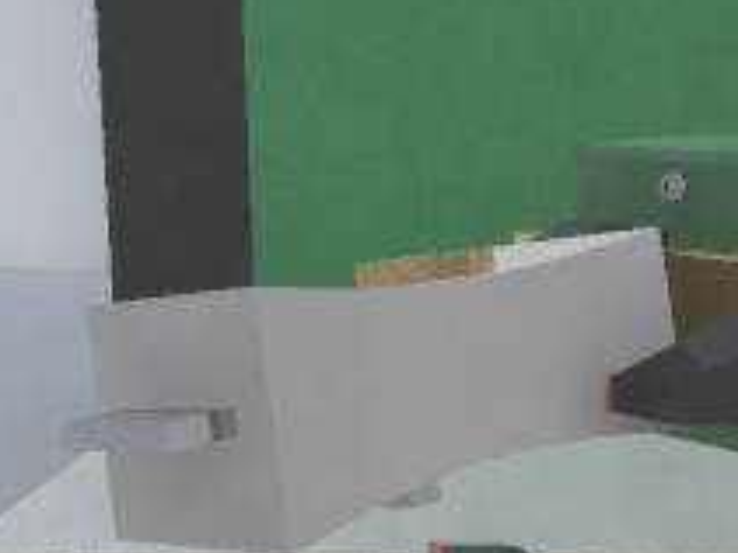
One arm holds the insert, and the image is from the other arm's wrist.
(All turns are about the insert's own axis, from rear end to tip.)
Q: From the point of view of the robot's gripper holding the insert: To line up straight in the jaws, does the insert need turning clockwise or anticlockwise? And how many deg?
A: anticlockwise, 12.1 deg
